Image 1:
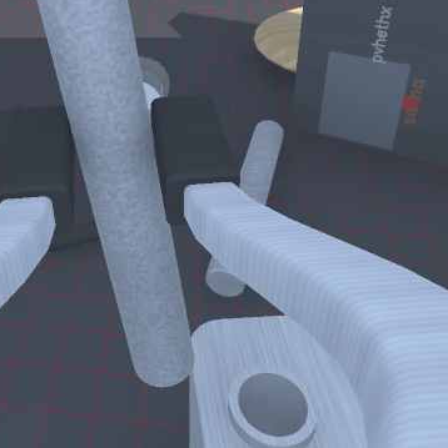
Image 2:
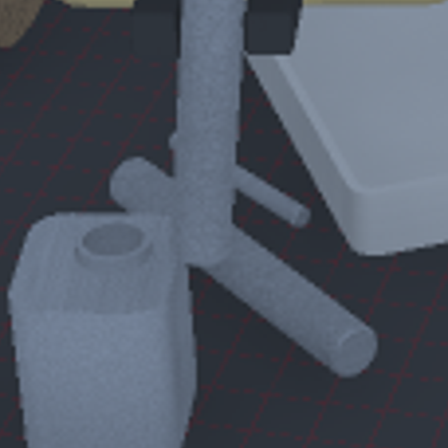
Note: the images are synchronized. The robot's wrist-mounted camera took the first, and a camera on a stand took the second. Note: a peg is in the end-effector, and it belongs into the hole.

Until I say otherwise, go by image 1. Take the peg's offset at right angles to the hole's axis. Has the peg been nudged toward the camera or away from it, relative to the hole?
Away from it
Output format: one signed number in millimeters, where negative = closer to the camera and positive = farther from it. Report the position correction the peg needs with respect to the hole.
-3.4
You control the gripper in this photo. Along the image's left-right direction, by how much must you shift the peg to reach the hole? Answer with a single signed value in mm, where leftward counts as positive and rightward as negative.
-19.9 mm
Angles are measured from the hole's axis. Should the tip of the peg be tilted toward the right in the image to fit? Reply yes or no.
no
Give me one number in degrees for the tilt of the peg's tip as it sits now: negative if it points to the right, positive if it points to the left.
-7.6°
